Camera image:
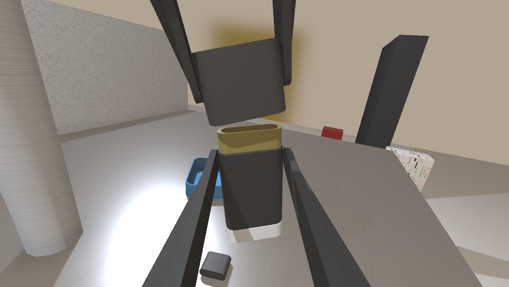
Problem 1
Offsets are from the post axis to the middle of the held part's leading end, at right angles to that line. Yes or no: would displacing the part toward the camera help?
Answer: No

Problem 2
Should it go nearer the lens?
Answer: No

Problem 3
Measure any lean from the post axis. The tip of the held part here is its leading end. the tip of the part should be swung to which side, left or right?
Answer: left
